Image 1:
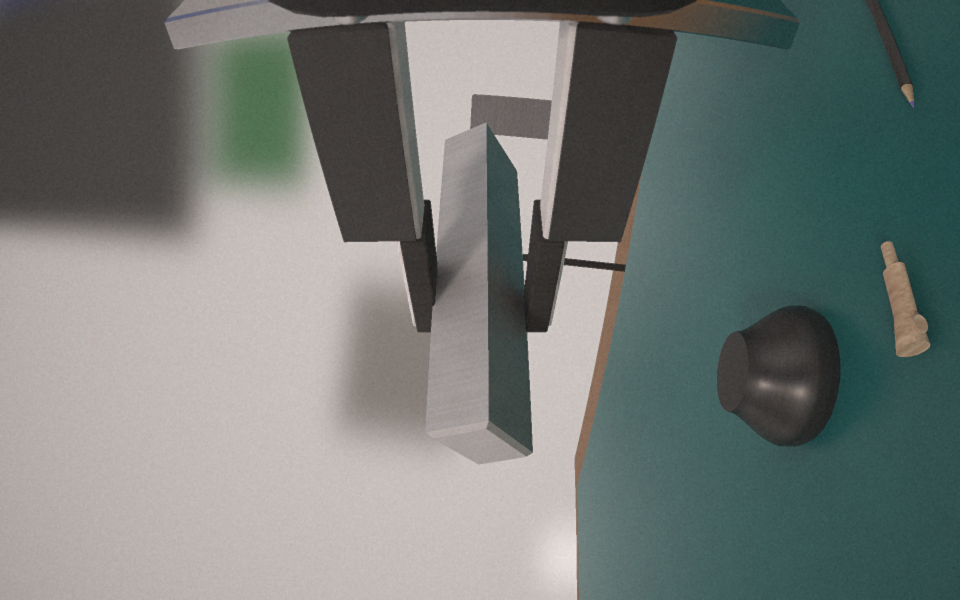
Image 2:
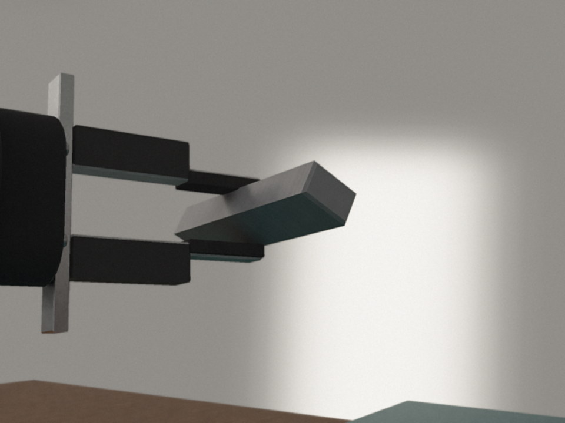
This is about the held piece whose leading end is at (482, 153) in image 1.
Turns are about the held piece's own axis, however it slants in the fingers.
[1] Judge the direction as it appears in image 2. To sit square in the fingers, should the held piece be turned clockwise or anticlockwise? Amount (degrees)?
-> Anticlockwise, 27°

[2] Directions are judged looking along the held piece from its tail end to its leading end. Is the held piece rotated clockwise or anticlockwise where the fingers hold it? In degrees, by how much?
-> Anticlockwise, 27°

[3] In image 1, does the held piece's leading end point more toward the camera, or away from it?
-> Away

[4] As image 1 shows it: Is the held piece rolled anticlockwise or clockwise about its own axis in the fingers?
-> Anticlockwise
